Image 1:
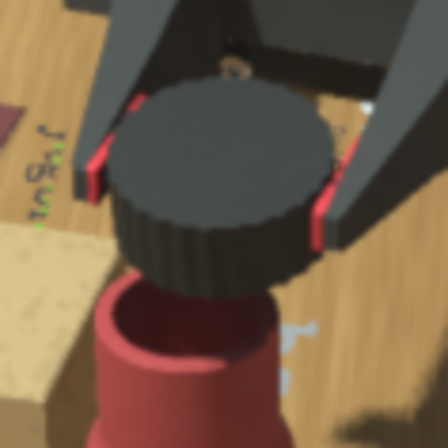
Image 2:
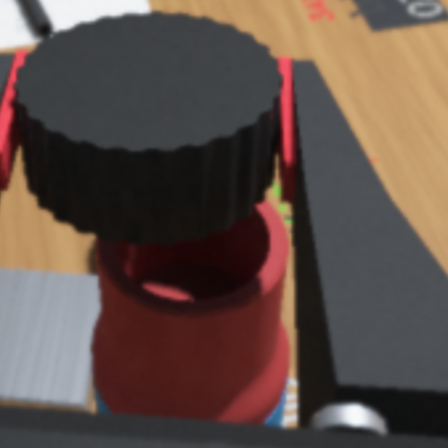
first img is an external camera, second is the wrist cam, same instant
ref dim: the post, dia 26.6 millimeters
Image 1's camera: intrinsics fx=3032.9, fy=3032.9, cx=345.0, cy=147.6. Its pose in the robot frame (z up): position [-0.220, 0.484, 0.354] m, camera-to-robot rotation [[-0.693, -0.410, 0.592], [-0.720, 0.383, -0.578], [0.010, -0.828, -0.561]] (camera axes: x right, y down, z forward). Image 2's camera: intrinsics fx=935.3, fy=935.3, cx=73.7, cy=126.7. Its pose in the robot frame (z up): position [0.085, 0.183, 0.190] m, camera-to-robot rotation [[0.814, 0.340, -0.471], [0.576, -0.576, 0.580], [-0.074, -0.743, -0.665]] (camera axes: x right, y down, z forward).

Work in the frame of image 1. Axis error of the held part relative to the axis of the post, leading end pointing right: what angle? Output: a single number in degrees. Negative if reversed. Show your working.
Leading end at x=225, y=221
10 mm back along its center line: x=221, y=167
If it were straight, that would be at x=225, y=162
The difference has a component of 3.4 px left
At about 7.26 px/mm, that's 3.4 / 7.26 = 0.5 mm
Its back end leans asin(0.5 / 10) = 3° that way, so its leading end points right
Final answer: 3
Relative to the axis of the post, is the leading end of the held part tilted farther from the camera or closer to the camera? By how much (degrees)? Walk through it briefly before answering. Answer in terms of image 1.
Leading end at x=225, y=221
10 mm back along its center line: x=221, y=167
If it were straight, that would be at x=225, y=162
The difference has a component of 5.1 px closer to the camera
At about 4.1 px/mm, that's 5.1 / 4.1 = 1.2 mm
Its back end leans asin(1.2 / 10) = 7° that way, so its leading end points farther from the camera
Final answer: farther, 7°
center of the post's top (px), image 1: x=187, y=311
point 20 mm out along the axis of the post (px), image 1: x=184, y=197
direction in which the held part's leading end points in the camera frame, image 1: [0.03, 0.75, 0.66]
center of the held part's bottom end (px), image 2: x=148, y=161
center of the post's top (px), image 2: x=190, y=236
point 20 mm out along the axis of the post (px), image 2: x=192, y=129
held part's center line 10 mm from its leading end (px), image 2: x=147, y=94
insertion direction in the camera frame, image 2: [0.07, 0.74, 0.66]
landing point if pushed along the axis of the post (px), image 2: x=150, y=244
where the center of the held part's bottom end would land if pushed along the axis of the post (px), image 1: x=227, y=311
